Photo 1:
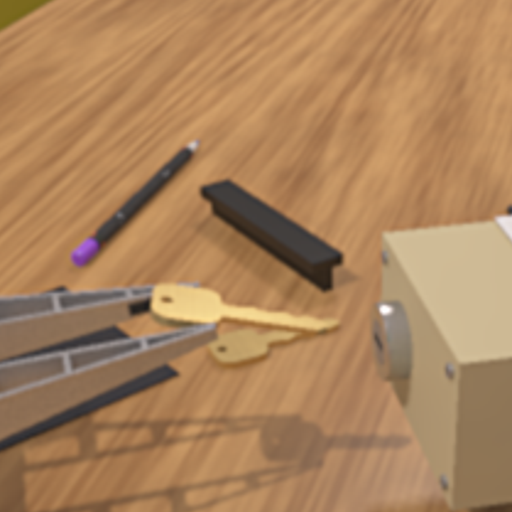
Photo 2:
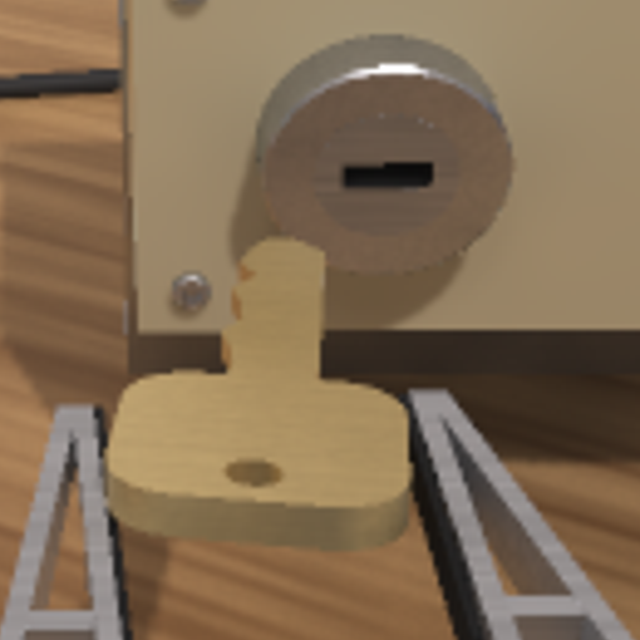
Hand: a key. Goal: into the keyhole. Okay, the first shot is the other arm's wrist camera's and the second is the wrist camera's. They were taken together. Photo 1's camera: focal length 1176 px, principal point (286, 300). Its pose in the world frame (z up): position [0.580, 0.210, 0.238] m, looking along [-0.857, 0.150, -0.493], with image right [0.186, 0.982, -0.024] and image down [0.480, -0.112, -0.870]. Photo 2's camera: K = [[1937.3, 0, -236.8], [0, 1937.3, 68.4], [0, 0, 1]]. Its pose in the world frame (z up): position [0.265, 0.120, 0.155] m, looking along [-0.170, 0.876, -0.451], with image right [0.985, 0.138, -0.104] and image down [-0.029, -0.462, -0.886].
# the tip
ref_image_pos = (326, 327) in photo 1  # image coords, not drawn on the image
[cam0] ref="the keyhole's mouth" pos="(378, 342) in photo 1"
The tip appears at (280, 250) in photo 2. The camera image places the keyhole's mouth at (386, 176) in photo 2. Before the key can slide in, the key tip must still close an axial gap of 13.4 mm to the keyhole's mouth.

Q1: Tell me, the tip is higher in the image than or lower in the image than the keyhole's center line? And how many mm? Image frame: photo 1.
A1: Higher, 6.2 mm

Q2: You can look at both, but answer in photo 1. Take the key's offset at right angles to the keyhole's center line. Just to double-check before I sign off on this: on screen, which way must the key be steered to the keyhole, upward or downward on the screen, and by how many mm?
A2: Downward, 6.2 mm

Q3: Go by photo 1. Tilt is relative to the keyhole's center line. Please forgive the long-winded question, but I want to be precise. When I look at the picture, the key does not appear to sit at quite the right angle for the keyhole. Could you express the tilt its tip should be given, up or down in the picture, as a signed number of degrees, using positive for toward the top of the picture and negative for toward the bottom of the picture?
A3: +15°

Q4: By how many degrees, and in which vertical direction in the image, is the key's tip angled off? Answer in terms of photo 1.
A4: 15° down

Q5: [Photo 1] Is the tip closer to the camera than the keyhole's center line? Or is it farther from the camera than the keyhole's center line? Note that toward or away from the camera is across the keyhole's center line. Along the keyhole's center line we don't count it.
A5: Farther

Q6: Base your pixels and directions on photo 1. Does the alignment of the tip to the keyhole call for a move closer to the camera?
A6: Yes
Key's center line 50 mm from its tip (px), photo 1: (161, 303)
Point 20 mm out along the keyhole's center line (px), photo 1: (312, 350)
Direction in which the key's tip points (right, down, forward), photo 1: [0.98, 0.14, 0.14]
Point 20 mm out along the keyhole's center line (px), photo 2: (419, 292)
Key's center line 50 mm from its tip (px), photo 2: (252, 502)
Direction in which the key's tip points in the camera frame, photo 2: [0.28, -0.26, 0.92]
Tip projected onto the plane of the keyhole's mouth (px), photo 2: (267, 175)
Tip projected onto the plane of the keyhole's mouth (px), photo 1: (369, 322)

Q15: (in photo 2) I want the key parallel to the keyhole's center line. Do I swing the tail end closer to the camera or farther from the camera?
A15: Farther

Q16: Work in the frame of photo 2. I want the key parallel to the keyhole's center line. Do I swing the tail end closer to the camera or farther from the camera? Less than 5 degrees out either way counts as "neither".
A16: Farther

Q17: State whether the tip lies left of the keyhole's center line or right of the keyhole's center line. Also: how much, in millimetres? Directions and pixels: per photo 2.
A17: Left, 10.9 mm

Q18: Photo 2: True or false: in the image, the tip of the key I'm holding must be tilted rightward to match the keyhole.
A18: False
